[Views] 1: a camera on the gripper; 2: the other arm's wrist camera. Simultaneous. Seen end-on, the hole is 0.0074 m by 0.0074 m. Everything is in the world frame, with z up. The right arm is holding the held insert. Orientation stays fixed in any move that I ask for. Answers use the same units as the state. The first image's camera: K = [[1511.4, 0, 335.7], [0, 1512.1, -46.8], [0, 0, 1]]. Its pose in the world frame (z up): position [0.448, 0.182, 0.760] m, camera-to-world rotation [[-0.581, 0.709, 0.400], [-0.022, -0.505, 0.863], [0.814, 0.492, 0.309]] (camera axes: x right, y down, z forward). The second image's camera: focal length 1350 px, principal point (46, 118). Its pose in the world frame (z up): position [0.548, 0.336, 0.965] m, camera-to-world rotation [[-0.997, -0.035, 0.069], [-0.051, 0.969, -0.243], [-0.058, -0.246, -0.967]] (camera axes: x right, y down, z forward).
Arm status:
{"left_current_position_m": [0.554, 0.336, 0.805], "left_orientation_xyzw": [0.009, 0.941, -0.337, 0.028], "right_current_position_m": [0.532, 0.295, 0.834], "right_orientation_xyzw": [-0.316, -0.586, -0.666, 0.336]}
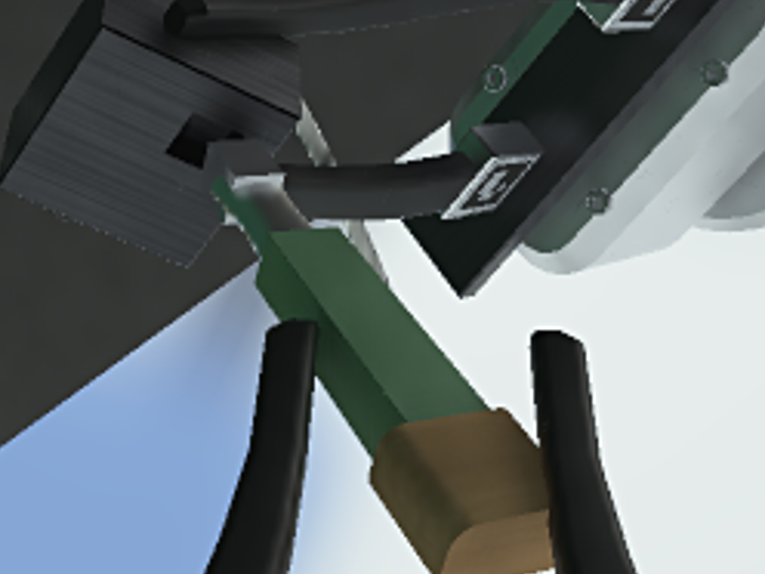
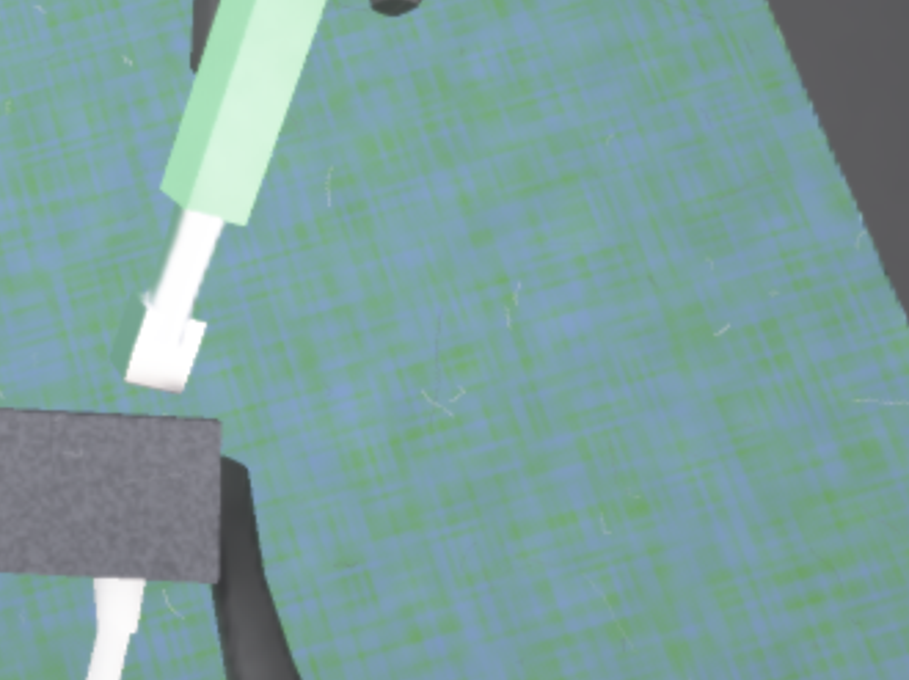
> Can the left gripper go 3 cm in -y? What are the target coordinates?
[0.554, 0.306, 0.805]

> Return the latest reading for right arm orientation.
[-0.316, -0.586, -0.666, 0.336]
